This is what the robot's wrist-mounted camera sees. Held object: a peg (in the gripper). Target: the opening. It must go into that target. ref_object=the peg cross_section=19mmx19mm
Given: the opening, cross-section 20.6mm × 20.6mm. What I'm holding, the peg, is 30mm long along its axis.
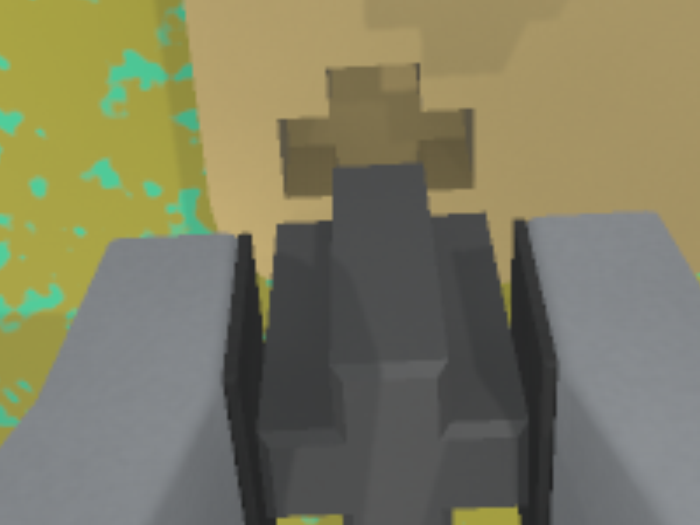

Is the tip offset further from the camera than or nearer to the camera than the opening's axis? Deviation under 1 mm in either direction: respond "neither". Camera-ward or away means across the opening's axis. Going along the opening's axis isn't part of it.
neither
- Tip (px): [382, 250]
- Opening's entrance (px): [377, 154]
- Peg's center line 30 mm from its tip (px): [395, 476]
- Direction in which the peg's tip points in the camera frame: [0.00, -0.46, 0.89]
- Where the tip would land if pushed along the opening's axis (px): [377, 159]
